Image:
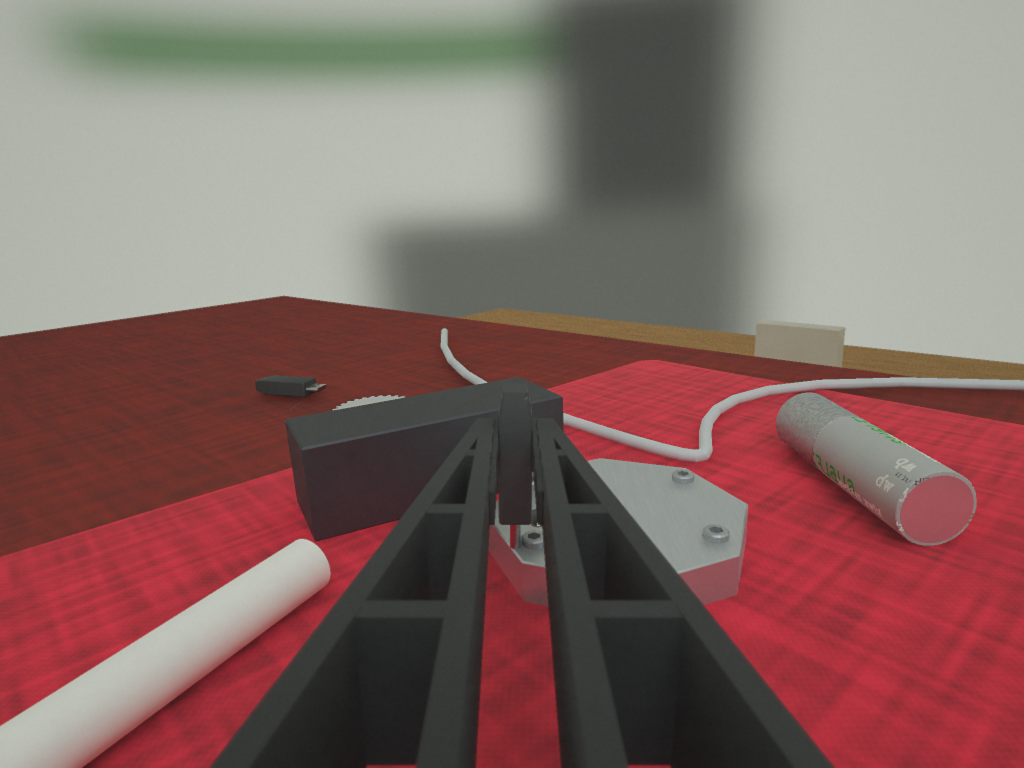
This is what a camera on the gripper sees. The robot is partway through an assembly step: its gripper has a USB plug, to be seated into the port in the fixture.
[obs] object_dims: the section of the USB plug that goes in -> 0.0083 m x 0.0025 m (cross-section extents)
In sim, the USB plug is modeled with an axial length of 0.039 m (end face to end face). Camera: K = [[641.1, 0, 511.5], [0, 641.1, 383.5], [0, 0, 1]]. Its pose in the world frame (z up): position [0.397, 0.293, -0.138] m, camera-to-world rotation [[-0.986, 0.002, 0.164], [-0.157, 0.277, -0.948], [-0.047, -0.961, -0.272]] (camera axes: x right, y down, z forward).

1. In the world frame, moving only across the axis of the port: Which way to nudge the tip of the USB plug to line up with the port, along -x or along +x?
-x
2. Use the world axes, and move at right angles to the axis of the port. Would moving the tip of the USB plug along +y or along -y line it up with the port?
-y
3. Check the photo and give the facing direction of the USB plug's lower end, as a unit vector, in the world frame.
[0.05, 0.01, -1.00]
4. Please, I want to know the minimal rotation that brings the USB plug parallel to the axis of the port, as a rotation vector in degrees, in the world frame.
[0, 3, 0]
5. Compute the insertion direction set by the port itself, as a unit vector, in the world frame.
[0.00, 0.00, -1.00]
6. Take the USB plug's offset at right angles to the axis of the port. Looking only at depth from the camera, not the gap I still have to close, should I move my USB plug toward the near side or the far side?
Toward the far side.
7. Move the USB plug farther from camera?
Yes
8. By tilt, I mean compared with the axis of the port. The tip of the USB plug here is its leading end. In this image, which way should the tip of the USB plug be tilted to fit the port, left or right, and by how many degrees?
Right, 3 degrees
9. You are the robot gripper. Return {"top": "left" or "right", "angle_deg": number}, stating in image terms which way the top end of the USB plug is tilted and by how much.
{"top": "right", "angle_deg": 3}
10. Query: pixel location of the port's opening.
[538, 517]
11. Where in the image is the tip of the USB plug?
[515, 541]
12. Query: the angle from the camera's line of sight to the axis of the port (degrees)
62°
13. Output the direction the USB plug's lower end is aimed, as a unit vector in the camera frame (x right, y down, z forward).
[0.00, 0.96, 0.27]
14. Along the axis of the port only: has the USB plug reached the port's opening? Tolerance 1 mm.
yes
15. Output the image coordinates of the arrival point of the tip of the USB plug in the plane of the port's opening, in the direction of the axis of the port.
[515, 541]
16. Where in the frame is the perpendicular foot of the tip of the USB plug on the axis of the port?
[538, 517]
